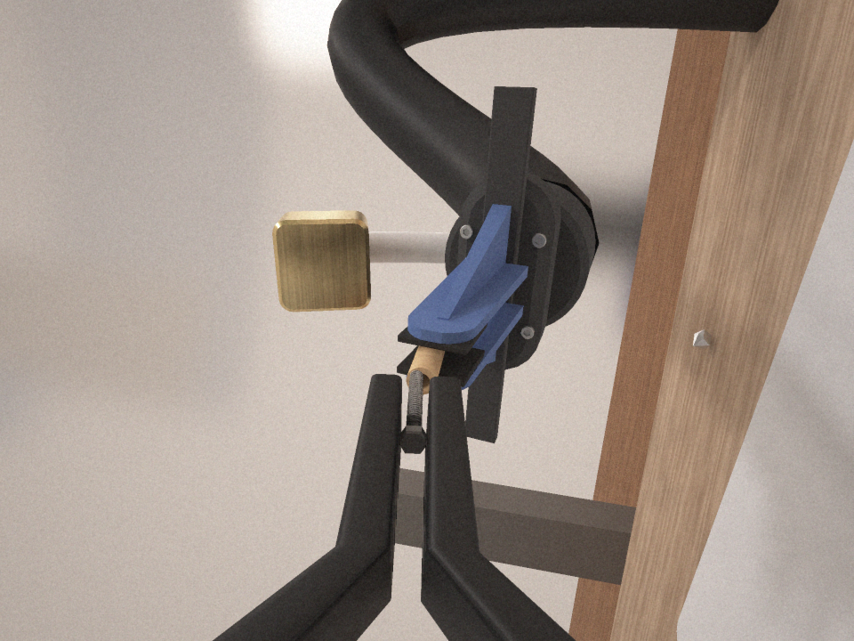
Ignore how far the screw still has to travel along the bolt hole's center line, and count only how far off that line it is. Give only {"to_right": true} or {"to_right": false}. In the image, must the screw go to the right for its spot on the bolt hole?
{"to_right": true}
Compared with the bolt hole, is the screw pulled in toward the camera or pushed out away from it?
Pulled in
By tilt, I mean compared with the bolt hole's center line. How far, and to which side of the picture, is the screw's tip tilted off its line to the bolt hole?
8° to the left
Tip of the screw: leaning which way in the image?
Left
